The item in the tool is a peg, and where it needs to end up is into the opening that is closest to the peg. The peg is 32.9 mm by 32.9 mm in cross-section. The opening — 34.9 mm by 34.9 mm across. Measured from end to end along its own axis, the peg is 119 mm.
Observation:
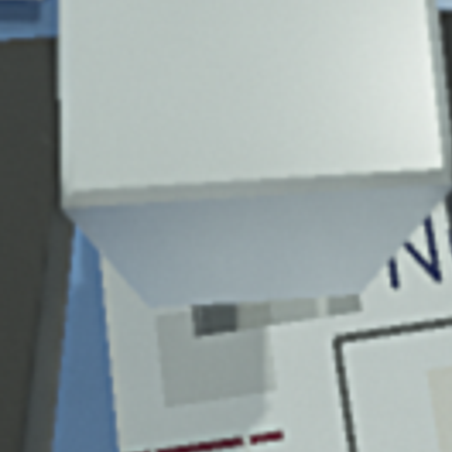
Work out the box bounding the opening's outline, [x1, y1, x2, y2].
[174, 140, 362, 337]

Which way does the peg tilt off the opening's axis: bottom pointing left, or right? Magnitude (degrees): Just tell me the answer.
3 deg left

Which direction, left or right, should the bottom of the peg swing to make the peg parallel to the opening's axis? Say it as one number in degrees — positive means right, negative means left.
3

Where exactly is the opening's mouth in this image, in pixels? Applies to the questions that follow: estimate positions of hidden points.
[266, 236]

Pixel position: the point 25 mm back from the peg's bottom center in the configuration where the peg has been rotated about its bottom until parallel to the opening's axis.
[241, 177]

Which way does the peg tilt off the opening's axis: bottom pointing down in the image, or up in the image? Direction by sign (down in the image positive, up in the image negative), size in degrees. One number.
3

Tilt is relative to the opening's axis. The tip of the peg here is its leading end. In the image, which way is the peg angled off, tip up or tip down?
Tip down

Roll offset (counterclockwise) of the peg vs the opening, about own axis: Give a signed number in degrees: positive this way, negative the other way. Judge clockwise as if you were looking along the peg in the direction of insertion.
-5

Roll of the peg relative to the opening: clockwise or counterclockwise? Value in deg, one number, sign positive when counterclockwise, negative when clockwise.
-5

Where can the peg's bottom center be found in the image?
[249, 193]

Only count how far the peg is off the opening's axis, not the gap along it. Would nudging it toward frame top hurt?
Yes

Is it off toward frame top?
Yes

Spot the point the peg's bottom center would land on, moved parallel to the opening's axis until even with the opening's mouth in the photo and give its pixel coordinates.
[265, 228]

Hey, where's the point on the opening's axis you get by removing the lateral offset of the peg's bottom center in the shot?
[249, 204]
